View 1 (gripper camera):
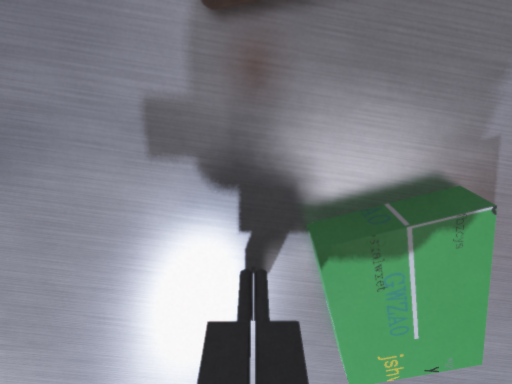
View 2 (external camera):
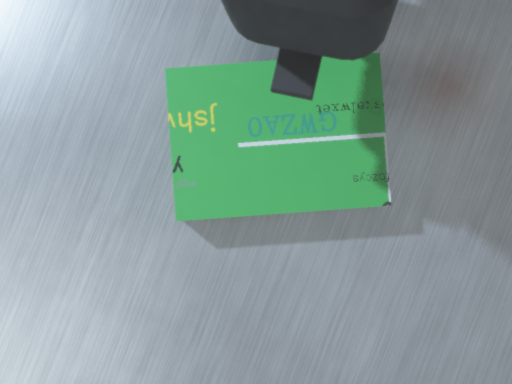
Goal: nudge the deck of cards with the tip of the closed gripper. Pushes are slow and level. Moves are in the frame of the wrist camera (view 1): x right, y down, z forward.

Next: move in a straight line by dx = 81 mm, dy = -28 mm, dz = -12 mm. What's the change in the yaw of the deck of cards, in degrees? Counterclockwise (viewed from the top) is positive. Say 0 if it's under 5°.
-49

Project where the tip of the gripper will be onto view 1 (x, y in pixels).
(433, 224)

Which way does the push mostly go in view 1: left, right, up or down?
right
